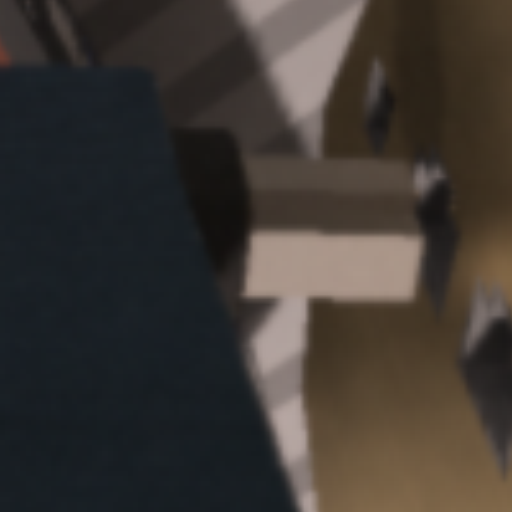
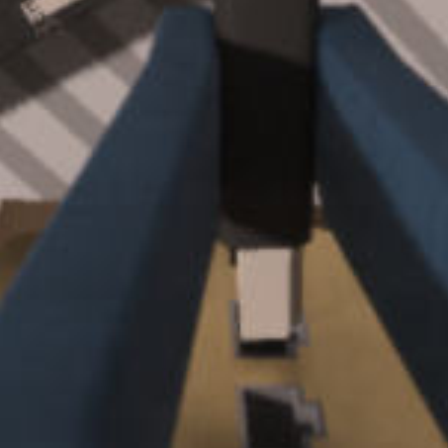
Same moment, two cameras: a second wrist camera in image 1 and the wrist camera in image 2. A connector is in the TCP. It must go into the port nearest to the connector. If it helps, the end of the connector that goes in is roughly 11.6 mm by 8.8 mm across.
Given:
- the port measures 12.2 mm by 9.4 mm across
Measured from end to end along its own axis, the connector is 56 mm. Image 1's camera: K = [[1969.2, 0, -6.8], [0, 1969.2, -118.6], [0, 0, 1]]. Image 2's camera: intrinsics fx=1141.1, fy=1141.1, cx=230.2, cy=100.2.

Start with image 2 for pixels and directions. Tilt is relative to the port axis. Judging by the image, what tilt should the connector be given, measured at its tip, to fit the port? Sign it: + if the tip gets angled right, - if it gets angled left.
-3°
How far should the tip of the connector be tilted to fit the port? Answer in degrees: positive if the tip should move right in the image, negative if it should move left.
-3°
